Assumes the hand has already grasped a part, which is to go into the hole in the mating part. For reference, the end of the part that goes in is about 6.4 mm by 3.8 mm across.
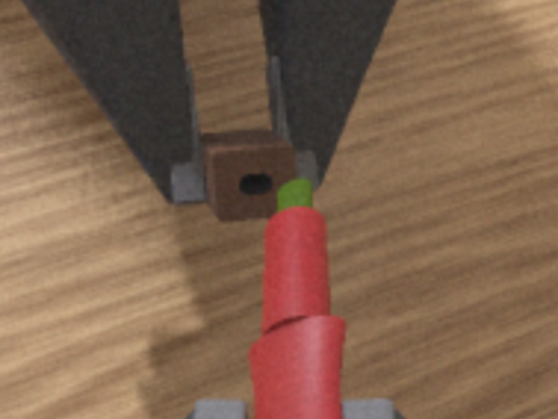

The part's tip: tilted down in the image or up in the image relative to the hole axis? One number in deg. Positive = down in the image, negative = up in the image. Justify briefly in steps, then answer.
Tip at (295, 189)
50 mm back along its center line: (297, 398)
If it were straight, that would be at (387, 269)
The difference has a component of 134.9 px down in the image
At about 7.07 px/mm, that's 134.9 / 7.07 = 19.1 mm
Its back end leans asin(19.1 / 50) = 22° that way, so its tip points up in the image
So: -22
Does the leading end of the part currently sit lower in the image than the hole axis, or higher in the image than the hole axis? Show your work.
Tip at (295, 189), hole at (256, 184)
Gap along the axis ≈ 17.8 mm
Pushed straight in, it lands at (273, 170)
Its miss has a component of 13.2 px up in the image
Scale that way ≈ 5.33 px/mm
Offset = 13.2 / 5.33 = 2.5 mm
So: higher
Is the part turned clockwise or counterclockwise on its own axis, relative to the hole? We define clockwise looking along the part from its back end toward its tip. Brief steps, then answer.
Across its tip, its midline runs from (279, 196) to (311, 182)
Matched to the hole, that would run from (277, 189) to (313, 189)
So it's rolled about 27° counterclockwise
So: counterclockwise
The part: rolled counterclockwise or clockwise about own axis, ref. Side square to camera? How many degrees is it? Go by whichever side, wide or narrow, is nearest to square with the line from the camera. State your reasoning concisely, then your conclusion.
Across its tip, its midline runs from (279, 196) to (311, 182)
Square to the camera, that would run from (277, 189) to (313, 189)
So it's rolled about 27° counterclockwise
So: counterclockwise, 27°
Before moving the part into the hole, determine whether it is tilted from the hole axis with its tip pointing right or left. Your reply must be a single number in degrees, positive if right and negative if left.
12
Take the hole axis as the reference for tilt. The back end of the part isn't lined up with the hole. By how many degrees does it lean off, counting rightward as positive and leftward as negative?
-12°
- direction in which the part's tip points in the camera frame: [0.00, -0.76, 0.65]
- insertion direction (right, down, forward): [-0.22, -0.44, 0.87]
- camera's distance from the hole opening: 18.3 cm
